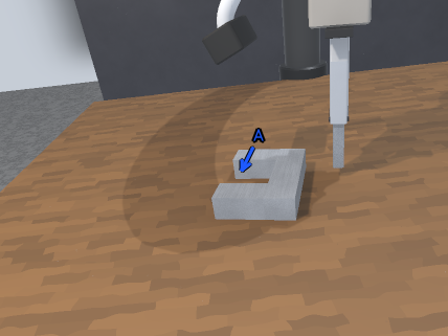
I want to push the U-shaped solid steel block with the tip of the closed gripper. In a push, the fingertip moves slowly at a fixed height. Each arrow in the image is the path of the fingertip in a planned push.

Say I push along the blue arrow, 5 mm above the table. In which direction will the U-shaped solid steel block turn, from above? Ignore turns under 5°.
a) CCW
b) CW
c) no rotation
a
